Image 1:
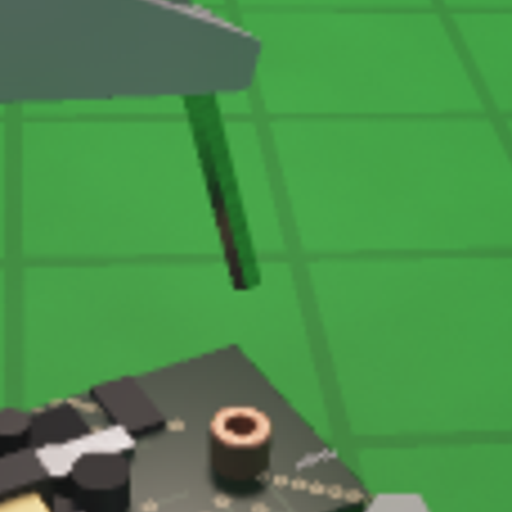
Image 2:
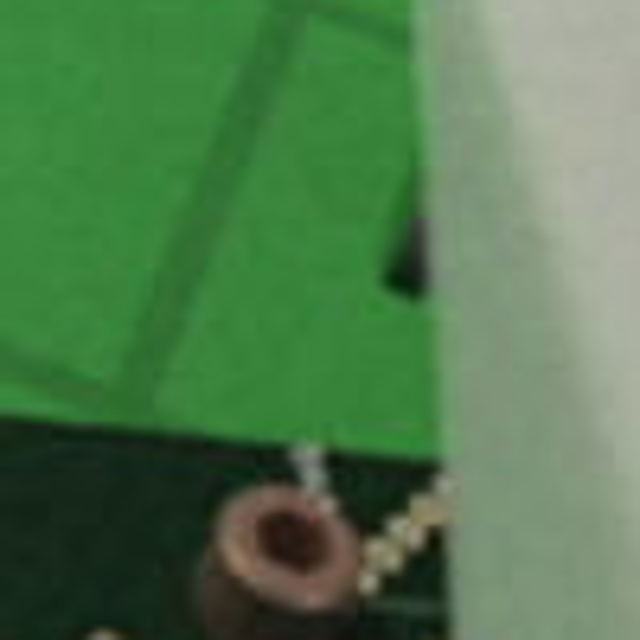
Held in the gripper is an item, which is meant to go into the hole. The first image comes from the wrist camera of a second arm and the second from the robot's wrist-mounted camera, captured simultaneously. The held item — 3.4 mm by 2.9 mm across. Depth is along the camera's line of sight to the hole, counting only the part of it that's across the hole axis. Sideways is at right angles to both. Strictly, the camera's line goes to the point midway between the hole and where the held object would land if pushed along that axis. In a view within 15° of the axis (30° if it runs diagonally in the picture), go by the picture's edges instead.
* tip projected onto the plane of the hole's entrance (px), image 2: (284, 542)
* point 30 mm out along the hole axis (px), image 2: (503, 90)
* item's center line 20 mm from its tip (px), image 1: (202, 108)
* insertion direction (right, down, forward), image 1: [-0.07, 0.72, 0.69]
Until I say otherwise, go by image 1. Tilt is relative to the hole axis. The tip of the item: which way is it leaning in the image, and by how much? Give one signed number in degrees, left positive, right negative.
-15°
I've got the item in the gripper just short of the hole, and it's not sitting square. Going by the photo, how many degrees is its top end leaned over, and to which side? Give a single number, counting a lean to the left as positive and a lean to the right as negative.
15°
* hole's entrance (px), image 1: (241, 425)
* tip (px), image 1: (247, 282)
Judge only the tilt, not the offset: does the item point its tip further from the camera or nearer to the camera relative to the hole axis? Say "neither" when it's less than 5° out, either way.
neither
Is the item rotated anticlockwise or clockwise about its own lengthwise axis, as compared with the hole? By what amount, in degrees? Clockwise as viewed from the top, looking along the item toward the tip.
Unclear from this view: somewhere between 17° clockwise and 12° anticlockwise. I'd look again from closer, or from another side.
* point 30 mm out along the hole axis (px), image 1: (257, 191)
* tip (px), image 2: (409, 272)
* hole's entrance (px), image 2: (293, 540)
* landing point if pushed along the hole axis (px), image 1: (238, 423)
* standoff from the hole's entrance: 19.0 mm
